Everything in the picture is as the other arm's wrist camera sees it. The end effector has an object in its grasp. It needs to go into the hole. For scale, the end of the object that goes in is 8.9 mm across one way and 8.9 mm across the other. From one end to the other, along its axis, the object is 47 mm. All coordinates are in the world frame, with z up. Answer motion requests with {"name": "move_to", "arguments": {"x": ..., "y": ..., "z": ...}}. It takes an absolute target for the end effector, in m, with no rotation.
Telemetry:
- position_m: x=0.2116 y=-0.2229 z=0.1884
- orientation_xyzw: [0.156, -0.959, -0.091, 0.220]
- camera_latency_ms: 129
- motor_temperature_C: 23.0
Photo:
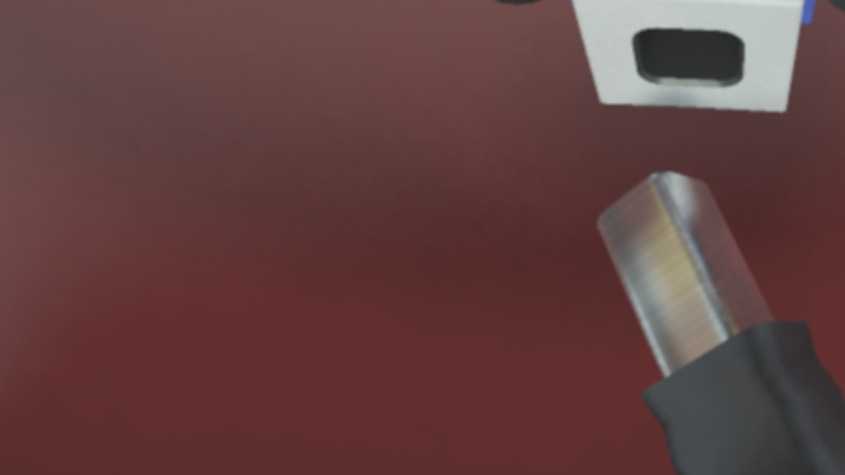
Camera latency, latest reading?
129 ms
